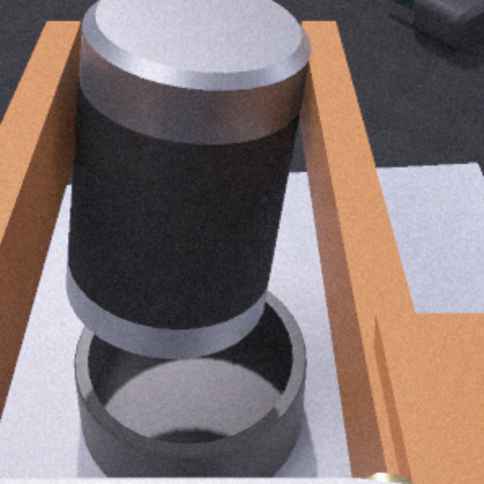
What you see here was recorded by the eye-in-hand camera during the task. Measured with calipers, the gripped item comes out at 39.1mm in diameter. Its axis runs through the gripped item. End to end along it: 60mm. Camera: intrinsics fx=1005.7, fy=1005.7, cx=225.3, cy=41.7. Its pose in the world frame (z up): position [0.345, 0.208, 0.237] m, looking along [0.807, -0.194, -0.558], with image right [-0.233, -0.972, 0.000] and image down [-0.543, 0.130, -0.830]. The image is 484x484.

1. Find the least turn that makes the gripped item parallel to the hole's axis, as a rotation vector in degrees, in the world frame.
[-8, -5, 0]

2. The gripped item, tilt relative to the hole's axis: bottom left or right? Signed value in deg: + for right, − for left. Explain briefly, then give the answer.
Bottom at (165, 292)
50 mm back along its center line: (193, 71)
If it were straight, that would be at (155, 87)
The difference has a component of 38.0 px right
At about 5.84 px/mm, that's 38.0 / 5.84 = 6.5 mm
Its rear end leans asin(6.5 / 50) = 7° that way, so its bottom points left
Final answer: -7

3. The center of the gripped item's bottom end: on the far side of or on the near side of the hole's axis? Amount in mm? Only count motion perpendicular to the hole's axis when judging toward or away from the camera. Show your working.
Bottom at (165, 292), hole at (190, 352)
Gap along the axis ≈ 17.8 mm
Pushed straight in, it lands at (168, 351)
Its miss has a component of 2.1 px to the far side
Scale that way ≈ 3.94 px/mm
Offset = 2.1 / 3.94 = 0.5 mm
Final answer: Far side, 0.5 mm

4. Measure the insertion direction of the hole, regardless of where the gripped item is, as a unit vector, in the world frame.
[0.00, 0.00, -1.00]

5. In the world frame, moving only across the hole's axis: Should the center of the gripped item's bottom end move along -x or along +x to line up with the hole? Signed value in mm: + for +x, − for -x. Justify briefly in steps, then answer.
Move right ≈ 4.5 mm, along [-0.17, -0.99, 0.00]
Move to the far side ≈ -0.5 mm, along [0.99, -0.17, 0.00]
x: 4.5 × -0.17 + -0.5 × 0.99 = -1.3 mm
Final answer: -1.3

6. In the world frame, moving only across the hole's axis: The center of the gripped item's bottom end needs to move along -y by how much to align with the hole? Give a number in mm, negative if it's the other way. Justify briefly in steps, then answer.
Move right ≈ 4.5 mm, along [-0.17, -0.99, 0.00]
Move to the far side ≈ -0.5 mm, along [0.99, -0.17, 0.00]
y: 4.5 × -0.99 + -0.5 × -0.17 = -4.4 mm
Final answer: 4.4

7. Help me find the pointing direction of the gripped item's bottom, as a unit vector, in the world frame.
[-0.08, 0.15, -0.99]

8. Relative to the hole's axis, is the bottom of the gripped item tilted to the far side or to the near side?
Near side

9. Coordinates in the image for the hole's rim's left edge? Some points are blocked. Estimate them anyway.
(87, 358)

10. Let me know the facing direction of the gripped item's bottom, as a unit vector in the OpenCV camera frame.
[-0.12, 0.88, 0.45]

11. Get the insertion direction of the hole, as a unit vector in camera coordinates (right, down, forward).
[0.00, 0.83, 0.56]

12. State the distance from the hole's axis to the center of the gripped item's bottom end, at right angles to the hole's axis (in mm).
4.6 mm
